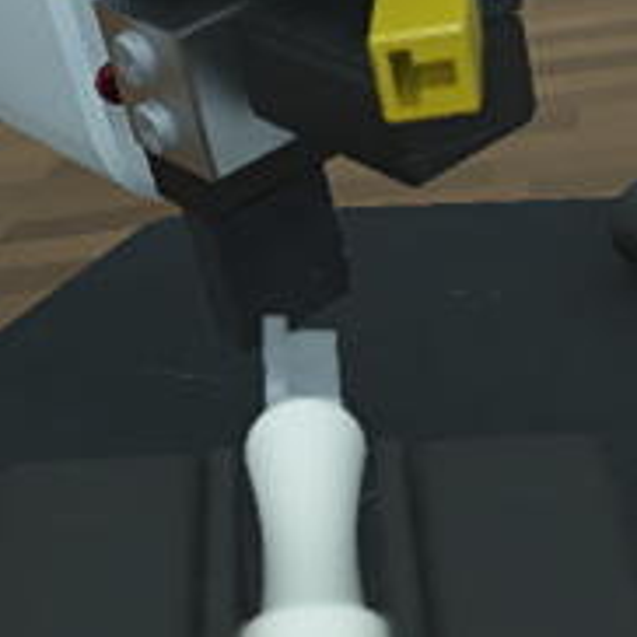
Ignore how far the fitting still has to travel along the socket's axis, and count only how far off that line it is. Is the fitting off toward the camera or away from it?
away
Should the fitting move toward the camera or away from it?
toward
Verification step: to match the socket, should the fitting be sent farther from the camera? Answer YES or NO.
NO
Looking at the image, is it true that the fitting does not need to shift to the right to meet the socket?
No
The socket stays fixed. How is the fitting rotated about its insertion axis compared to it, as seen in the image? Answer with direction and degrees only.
clockwise 10 degrees
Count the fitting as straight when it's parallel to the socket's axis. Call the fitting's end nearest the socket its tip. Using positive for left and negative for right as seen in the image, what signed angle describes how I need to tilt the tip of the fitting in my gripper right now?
-7°
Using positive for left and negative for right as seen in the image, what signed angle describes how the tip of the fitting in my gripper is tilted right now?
7°
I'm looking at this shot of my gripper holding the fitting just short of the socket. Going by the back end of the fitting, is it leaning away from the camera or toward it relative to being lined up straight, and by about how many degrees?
Toward the camera, 2°
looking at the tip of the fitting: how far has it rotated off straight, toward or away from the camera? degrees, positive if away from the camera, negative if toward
+2°
